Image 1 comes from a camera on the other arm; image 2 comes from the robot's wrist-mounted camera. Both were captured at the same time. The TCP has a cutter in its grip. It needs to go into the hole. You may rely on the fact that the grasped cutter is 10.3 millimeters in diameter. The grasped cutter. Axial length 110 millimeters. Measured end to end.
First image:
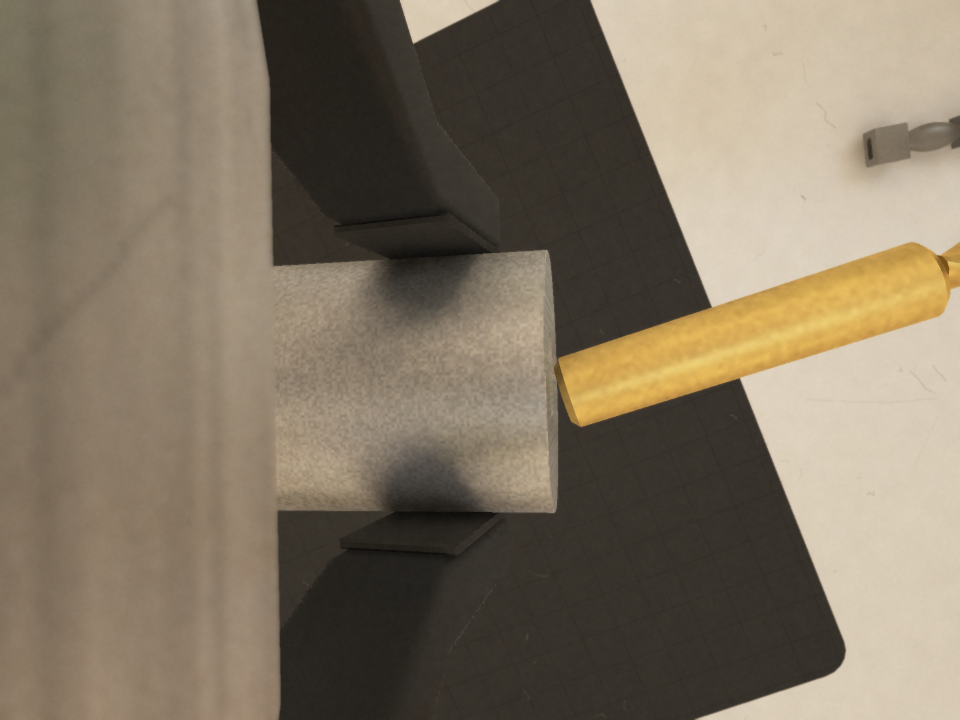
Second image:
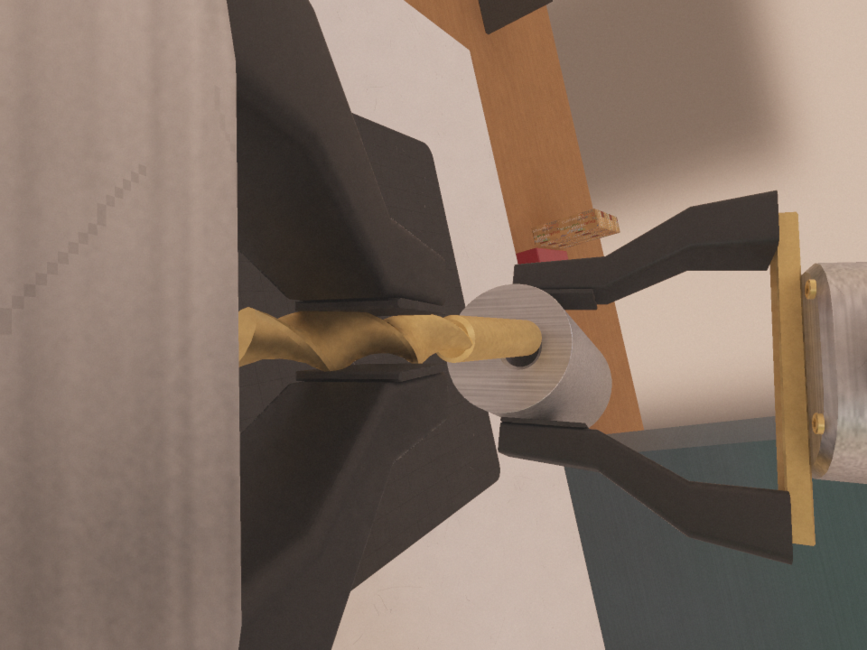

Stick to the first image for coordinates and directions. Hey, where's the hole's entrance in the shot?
(551, 376)

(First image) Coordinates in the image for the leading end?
(562, 394)

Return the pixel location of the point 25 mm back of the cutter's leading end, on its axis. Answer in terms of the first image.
(739, 338)

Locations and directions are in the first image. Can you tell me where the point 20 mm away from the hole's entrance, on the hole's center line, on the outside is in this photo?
(693, 373)

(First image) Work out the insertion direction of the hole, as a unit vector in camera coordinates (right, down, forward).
[-0.99, 0.03, 0.17]

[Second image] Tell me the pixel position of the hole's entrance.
(519, 348)

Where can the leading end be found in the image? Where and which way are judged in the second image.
(525, 337)

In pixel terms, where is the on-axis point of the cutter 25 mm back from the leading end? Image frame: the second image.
(493, 338)

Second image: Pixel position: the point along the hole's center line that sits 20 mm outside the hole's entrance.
(494, 327)

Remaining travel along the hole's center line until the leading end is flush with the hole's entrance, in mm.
1.7 mm

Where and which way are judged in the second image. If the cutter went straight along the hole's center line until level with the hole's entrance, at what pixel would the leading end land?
(527, 339)

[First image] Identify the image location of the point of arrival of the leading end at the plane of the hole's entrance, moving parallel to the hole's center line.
(551, 394)

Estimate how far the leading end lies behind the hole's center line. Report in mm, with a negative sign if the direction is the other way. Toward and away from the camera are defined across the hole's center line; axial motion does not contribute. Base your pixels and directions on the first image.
-2.0

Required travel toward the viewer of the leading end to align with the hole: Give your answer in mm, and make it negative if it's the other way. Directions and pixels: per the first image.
-2.0

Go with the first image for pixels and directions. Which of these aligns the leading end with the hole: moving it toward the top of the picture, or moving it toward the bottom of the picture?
Up

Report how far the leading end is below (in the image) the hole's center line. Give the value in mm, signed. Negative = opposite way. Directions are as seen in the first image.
2.6

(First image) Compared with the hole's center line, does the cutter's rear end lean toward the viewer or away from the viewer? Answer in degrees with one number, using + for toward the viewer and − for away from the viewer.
1
